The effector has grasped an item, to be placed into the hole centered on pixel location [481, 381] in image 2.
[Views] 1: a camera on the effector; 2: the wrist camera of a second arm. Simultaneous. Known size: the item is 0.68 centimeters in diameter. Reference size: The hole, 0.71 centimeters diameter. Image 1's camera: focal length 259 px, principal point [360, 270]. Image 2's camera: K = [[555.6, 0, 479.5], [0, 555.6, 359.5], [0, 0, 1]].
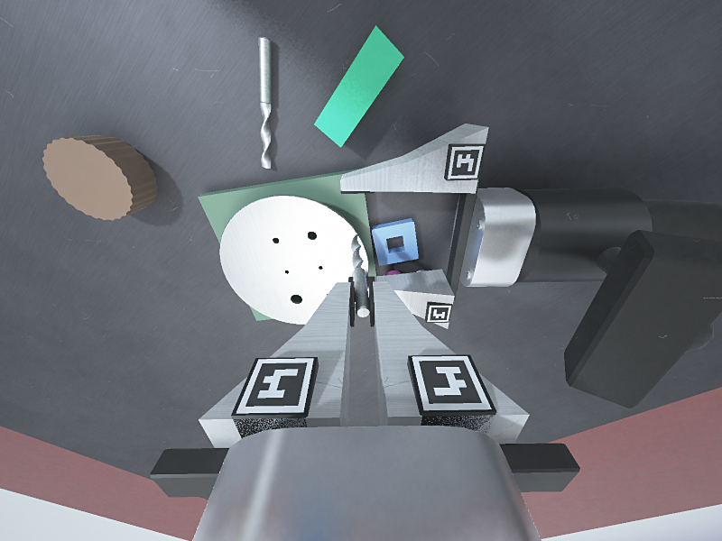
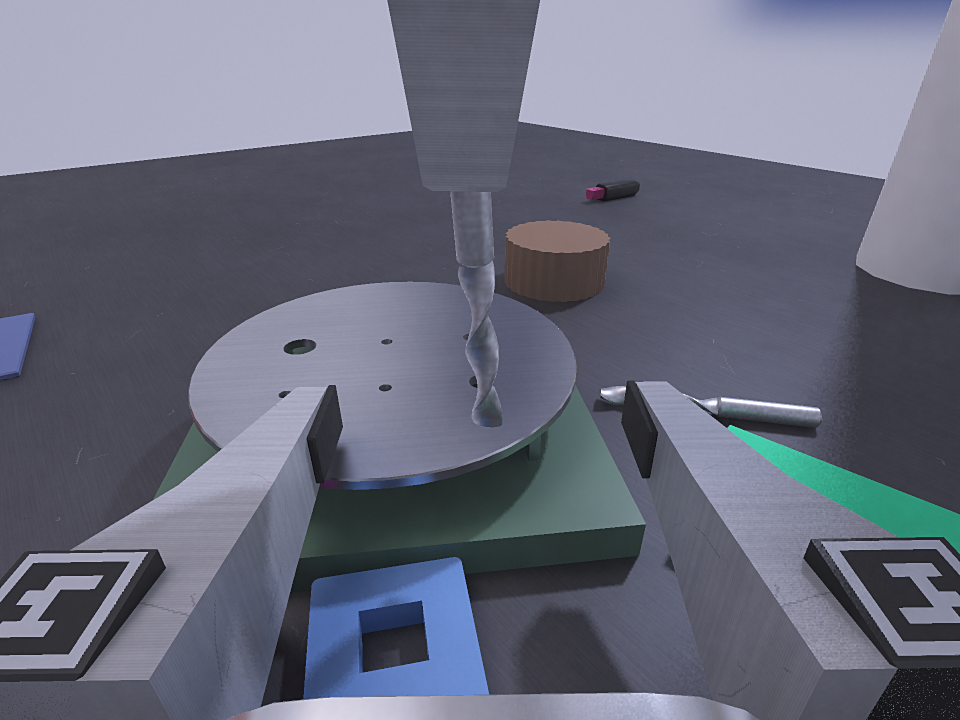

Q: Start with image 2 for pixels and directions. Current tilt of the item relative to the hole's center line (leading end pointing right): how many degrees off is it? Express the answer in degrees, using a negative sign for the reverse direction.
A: 4
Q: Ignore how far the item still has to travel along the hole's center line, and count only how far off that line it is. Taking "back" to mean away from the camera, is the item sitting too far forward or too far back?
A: too far forward
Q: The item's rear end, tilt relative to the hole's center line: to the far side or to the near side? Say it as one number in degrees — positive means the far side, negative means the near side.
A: -5
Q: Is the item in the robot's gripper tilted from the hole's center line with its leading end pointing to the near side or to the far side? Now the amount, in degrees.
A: Far side, 5 degrees
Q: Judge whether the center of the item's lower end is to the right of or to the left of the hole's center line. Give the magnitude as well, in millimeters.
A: Right, 1.5 mm
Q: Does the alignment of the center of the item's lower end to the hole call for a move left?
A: Yes
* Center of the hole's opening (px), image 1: [312, 235]
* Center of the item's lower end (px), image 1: [355, 238]
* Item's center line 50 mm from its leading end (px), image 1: [360, 284]
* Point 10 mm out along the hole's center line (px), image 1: [309, 241]
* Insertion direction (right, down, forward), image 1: [0.01, -0.52, 0.86]
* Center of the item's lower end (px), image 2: [487, 422]
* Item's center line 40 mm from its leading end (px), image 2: [475, 255]
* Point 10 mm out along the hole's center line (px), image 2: [481, 350]
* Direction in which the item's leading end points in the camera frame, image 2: [0.06, 0.82, 0.57]
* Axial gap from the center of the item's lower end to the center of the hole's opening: 9.1 mm
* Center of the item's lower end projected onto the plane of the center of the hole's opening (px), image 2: [486, 454]
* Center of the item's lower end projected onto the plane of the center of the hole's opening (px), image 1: [355, 233]
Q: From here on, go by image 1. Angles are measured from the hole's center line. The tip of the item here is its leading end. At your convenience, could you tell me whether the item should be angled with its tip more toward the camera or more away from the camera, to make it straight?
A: Away
